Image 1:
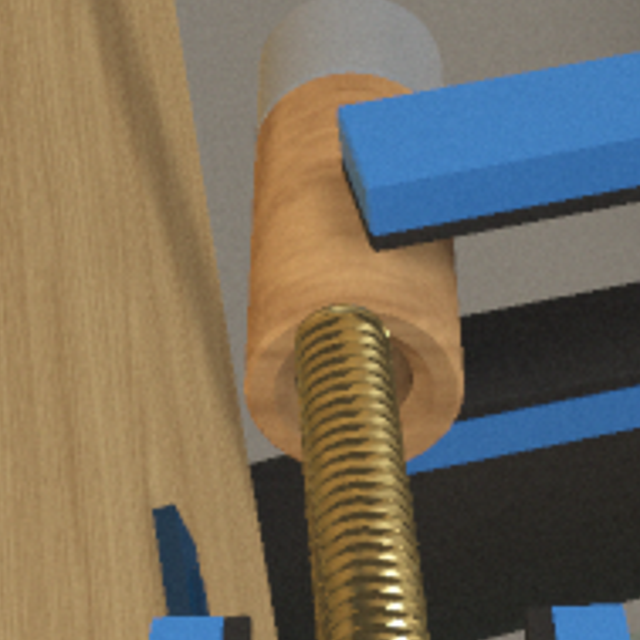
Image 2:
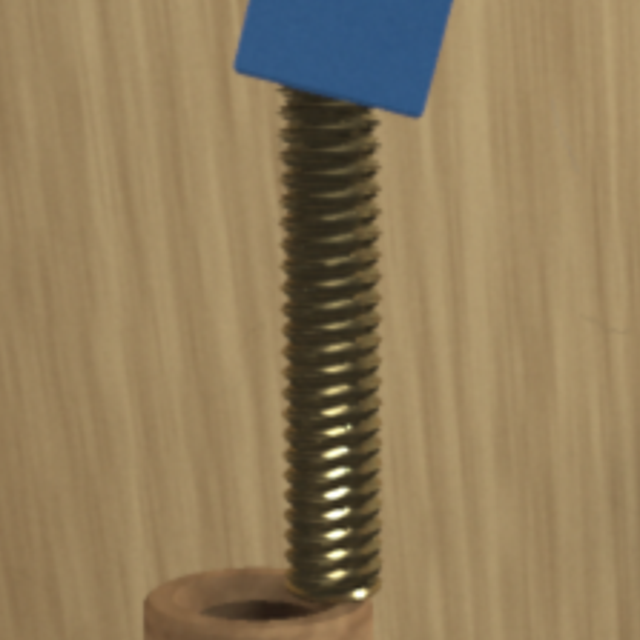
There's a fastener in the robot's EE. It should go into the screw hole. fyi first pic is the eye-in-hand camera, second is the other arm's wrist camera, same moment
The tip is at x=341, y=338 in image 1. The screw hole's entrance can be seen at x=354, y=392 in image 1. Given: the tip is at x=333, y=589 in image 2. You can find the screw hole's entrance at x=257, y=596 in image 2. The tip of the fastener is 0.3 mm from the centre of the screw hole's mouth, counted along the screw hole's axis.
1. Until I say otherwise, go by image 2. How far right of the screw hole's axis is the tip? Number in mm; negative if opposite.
+4.6
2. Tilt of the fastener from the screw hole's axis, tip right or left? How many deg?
right, 1.0°
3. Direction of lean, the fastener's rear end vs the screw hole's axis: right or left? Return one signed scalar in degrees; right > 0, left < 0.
-1.0
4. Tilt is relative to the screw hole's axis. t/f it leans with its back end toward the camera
true
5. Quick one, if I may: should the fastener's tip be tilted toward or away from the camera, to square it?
Toward
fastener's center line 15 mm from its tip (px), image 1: x=358, y=501
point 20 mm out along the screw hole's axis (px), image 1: x=356, y=615
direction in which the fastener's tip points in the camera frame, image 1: [-0.09, -0.64, 0.77]
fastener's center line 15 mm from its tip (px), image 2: x=331, y=346
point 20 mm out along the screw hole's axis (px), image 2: x=256, y=264
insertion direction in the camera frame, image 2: [0.00, 0.97, 0.24]
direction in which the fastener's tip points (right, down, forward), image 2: [0.02, 0.95, 0.30]
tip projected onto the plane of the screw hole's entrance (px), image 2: x=333, y=594
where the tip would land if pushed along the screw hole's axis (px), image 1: x=341, y=335
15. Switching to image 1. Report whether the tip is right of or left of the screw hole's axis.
left
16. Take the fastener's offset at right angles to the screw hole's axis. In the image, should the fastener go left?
No
